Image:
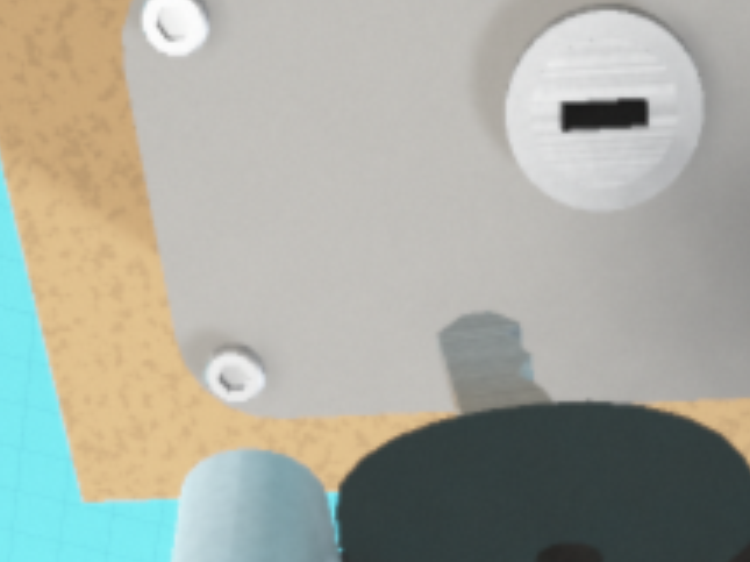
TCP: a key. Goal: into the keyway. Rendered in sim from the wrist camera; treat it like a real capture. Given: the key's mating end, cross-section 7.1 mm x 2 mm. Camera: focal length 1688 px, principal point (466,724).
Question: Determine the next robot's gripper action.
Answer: Tilt the key's tail end 10° to the left, pivoting on its tip. Shift the key 0.98 cm to the right and 0.73 cm nearer to the camera. Then guide it straight in.
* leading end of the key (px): (478,324)
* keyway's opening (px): (604,114)
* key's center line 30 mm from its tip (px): (543,507)
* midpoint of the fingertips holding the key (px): (551,548)
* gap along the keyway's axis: 2.85 cm
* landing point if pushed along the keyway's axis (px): (492,193)
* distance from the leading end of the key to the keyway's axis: 1.22 cm
